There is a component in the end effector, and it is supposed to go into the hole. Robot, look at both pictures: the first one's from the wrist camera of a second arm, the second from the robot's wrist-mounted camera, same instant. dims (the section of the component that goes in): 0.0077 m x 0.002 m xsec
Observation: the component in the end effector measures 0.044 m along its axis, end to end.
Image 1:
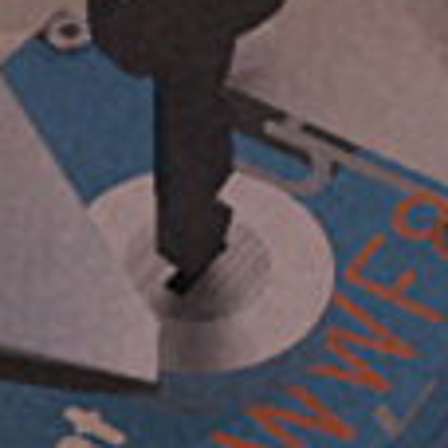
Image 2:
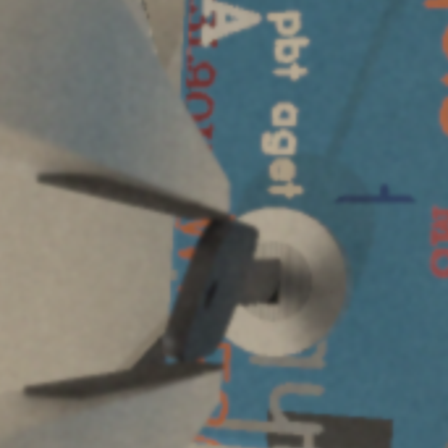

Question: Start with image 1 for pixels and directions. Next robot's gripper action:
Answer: Tilt the component's tail end 3.7 degrees toward the camera, pivoting on its tip. Turn it 18.6 degrees counterclockwise, as seen from its tail end. Then slide it straight in.
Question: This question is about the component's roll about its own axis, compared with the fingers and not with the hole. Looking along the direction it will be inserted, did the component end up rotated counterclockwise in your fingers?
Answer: No
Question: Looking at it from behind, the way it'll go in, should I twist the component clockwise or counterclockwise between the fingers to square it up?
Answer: counterclockwise
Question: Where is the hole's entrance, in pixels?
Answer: (196, 265)
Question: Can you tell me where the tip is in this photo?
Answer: (196, 264)
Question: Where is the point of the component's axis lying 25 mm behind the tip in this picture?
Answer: (197, 44)
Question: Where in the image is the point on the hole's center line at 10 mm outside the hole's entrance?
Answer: (197, 189)
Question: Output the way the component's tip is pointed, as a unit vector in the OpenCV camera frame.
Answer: [-0.02, 0.69, 0.72]
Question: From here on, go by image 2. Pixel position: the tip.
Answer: (273, 281)
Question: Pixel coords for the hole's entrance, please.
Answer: (273, 281)
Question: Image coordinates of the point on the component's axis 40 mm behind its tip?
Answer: (201, 291)
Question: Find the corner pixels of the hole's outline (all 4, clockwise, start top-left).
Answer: (267, 257), (280, 258), (278, 305), (265, 304)
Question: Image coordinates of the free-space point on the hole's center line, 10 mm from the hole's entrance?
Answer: (256, 279)
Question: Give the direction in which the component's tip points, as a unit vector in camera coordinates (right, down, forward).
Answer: [0.23, 0.04, 0.97]
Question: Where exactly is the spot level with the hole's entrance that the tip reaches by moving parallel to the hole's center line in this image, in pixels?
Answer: (273, 281)
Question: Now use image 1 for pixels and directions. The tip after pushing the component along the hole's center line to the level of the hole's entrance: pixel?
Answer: (196, 265)
